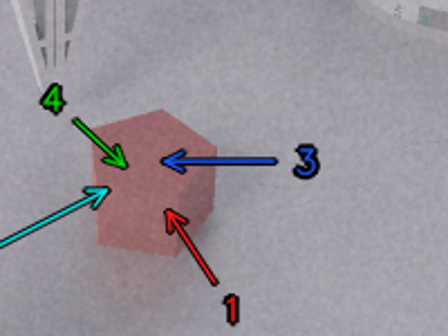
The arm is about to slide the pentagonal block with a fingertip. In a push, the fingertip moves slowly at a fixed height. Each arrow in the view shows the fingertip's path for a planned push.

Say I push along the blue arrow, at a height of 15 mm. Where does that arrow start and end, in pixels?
From [274, 161] to [164, 161]

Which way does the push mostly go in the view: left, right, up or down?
left

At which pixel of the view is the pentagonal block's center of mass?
[148, 183]

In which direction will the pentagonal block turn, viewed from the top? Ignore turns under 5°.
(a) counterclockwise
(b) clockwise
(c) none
a
